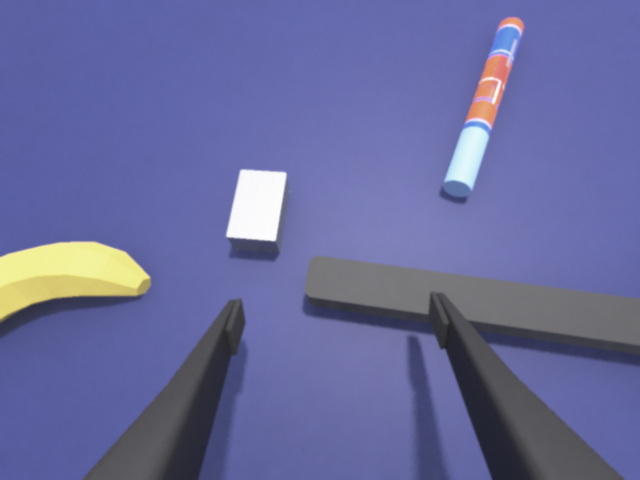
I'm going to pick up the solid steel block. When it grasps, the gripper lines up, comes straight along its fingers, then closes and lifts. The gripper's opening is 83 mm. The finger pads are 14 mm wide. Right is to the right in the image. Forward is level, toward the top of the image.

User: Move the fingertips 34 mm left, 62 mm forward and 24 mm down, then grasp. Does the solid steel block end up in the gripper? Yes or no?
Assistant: Yes

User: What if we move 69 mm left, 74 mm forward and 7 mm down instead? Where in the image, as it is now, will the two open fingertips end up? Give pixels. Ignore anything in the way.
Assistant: (133, 181) and (283, 174)

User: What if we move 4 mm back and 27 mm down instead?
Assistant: (255, 330) and (418, 325)

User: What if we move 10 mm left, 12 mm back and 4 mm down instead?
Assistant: (221, 338) and (406, 332)

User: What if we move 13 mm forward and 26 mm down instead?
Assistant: (256, 297) and (415, 292)

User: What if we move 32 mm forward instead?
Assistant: (249, 244) and (421, 238)
